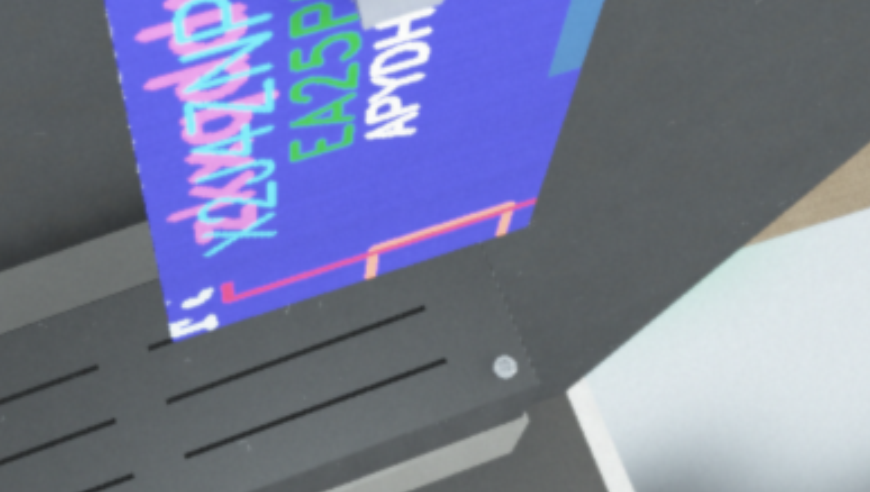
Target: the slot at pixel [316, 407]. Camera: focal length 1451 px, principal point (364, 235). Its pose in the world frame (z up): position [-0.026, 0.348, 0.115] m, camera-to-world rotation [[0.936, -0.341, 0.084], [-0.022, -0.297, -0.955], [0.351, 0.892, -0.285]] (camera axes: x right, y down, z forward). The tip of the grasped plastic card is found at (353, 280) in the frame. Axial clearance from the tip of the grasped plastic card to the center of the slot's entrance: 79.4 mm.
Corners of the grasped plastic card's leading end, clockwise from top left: (181, 333), (515, 224), (518, 229), (183, 339)
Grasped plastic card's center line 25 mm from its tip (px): (361, 202)
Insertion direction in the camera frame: [0.00, 0.30, 0.95]
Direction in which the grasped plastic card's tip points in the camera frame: [-0.05, 0.43, 0.90]
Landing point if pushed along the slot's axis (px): (357, 391)

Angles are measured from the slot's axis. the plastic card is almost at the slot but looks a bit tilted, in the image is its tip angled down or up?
its tip is angled down.

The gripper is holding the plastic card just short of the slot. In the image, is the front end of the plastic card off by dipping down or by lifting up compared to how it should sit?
down

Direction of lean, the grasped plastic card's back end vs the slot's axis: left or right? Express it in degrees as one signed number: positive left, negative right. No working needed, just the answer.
-3

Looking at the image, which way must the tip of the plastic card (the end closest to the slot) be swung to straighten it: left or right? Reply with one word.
right

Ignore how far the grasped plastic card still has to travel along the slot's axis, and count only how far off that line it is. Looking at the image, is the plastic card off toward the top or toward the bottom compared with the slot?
It's off toward the top of the image.

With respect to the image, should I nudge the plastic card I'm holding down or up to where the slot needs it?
down

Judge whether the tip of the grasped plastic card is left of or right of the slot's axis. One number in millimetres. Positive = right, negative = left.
7.9

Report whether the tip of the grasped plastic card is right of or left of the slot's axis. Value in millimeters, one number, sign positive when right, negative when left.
7.9

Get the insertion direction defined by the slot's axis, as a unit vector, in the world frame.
[-0.02, -1.00, 0.00]

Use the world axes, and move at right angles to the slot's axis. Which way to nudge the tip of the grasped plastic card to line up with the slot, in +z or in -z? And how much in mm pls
0.2 mm +z

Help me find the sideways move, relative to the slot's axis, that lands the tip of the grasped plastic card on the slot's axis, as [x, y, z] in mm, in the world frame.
[-8.5, 0.2, 0.2]
